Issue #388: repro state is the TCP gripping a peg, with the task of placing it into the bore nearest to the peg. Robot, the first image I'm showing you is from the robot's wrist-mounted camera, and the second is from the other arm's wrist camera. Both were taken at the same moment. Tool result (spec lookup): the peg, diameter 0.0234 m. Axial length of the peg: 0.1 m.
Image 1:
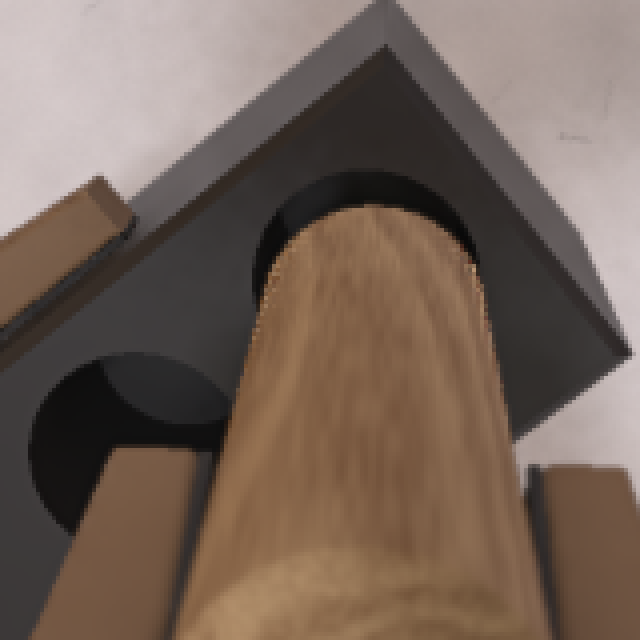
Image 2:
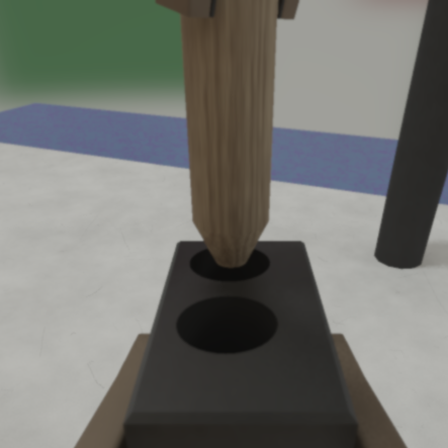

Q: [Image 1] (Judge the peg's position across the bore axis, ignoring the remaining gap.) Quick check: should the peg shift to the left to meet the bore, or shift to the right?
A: It should shift to the left.

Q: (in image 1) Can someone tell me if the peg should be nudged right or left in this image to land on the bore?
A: It should be nudged left.
